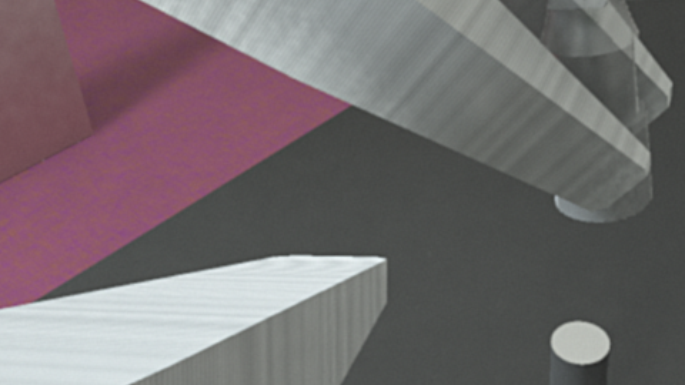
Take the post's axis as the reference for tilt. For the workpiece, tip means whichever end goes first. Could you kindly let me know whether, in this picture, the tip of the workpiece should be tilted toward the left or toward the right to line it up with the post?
The tip should be tilted toward the left.
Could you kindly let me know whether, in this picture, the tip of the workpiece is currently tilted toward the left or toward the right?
The tip is tilted toward the right.
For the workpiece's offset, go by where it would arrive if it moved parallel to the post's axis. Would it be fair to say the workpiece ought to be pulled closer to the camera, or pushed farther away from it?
pulled
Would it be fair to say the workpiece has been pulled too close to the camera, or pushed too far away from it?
pushed
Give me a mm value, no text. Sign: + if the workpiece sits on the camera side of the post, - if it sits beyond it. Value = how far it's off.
-2.3
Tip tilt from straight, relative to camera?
6° toward the camera.
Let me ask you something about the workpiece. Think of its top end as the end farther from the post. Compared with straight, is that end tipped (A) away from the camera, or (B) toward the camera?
A
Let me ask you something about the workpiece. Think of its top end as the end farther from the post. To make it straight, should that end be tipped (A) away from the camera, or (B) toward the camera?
B
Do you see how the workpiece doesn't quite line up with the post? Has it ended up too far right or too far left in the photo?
It's ended up too far right.
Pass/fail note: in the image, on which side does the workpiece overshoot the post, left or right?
Right
